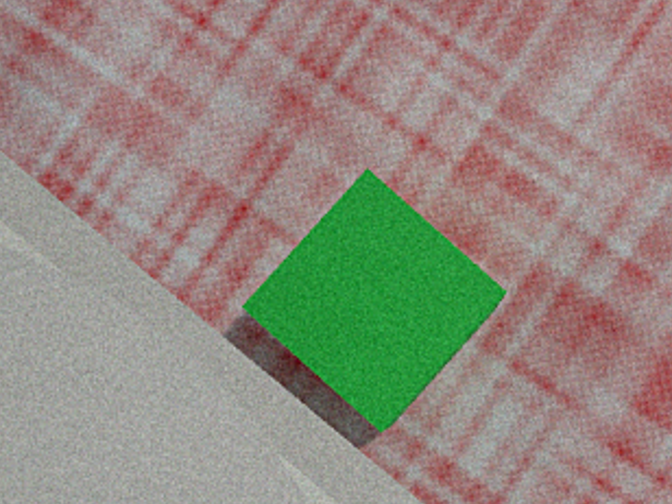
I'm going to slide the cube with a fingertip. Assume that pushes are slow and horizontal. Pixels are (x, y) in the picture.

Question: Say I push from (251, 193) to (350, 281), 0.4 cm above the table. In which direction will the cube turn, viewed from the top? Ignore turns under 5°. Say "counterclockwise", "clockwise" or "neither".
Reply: neither
